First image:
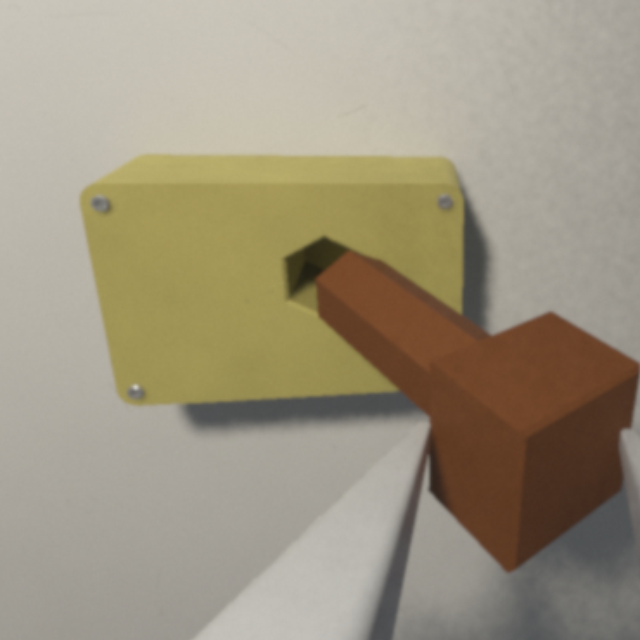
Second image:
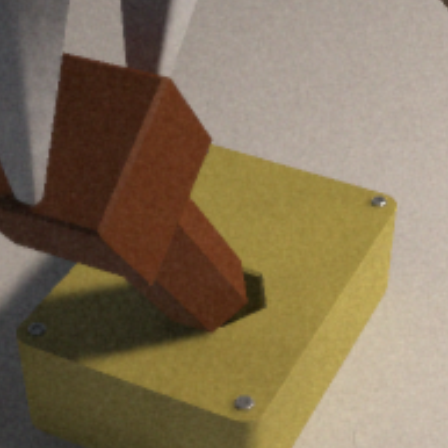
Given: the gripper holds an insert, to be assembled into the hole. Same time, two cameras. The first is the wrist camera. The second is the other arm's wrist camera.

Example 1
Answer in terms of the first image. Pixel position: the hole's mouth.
(327, 280)

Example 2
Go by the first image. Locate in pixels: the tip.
(350, 287)

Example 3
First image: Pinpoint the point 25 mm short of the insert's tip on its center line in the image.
(395, 322)

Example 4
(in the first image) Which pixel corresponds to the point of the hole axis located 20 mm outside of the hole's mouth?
(318, 310)

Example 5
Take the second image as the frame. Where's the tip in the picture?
(207, 291)

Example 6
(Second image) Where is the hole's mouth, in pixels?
(218, 291)

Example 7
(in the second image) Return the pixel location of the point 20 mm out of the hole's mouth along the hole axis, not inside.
(218, 234)

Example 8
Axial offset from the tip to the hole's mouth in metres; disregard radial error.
0.006 m

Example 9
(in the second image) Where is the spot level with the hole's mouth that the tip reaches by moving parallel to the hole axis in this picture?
(207, 307)

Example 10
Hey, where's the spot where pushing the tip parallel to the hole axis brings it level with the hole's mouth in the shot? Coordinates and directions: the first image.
(351, 278)

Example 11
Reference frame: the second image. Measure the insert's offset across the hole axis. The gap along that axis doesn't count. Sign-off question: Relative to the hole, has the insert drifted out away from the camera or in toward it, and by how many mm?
In toward the camera, 6 mm

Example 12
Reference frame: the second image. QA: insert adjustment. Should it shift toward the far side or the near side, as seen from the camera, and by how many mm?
Far side, 6 mm

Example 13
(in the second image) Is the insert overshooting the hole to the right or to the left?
left

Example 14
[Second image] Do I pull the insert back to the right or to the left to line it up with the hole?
right

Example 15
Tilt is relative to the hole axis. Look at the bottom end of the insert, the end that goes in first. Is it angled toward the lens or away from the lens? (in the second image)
away

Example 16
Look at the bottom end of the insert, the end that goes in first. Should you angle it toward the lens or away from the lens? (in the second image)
toward
